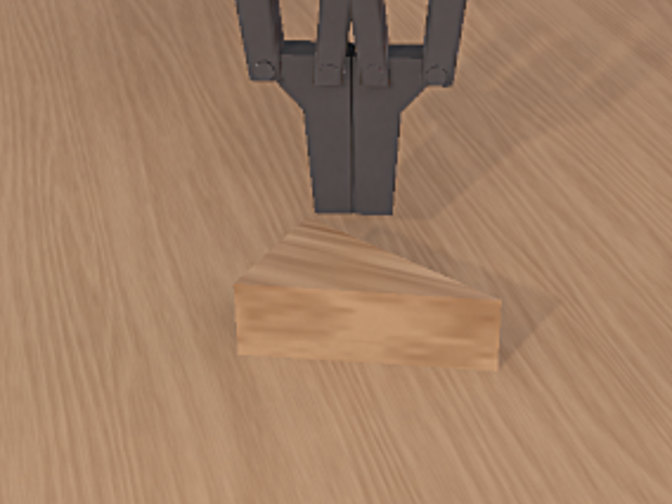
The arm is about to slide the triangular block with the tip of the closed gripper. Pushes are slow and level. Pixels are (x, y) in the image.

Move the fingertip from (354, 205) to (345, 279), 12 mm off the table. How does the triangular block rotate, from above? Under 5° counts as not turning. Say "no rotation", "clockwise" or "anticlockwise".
anticlockwise
